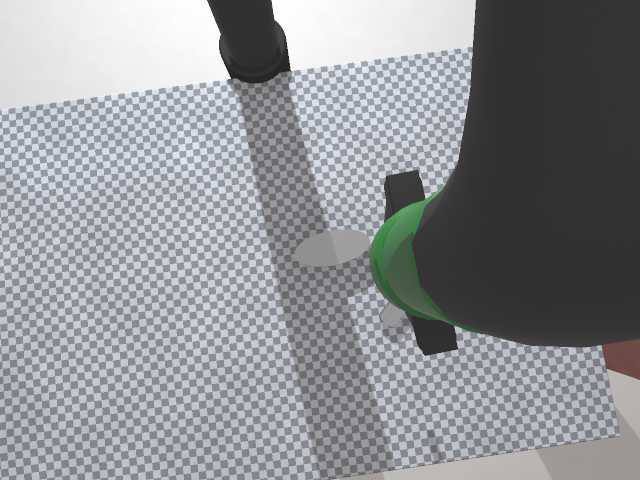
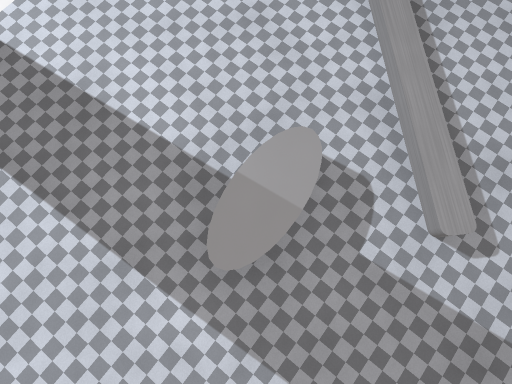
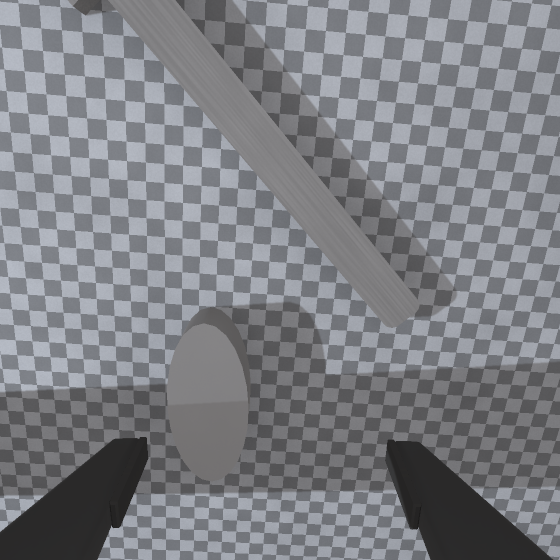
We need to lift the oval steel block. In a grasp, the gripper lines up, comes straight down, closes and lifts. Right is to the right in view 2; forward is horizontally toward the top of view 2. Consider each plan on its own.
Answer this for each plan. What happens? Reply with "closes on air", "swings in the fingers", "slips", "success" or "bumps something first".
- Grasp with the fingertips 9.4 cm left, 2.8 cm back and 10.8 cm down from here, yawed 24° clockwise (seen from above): bumps something first
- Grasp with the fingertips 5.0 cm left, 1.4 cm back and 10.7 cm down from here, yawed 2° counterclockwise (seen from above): success
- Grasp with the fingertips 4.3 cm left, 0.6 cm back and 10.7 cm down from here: success
